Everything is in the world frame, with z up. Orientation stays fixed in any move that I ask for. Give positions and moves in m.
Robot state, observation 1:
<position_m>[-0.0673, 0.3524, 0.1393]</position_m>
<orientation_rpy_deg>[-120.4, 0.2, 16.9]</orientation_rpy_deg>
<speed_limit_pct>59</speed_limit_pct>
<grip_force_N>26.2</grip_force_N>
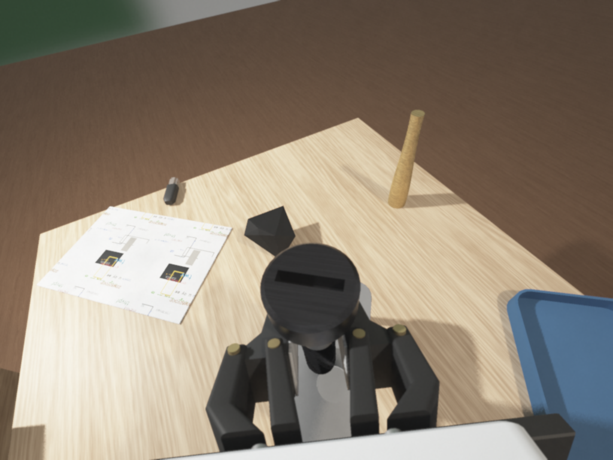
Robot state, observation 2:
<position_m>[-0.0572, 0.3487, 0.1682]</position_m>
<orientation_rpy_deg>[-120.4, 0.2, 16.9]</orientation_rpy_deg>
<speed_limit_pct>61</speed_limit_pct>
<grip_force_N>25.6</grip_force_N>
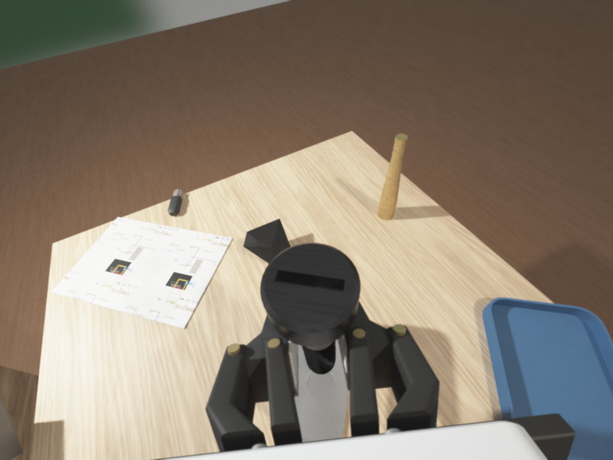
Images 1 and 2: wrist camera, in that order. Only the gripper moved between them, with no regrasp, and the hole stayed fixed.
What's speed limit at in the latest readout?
61%
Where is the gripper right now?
[-0.0572, 0.3487, 0.1682]
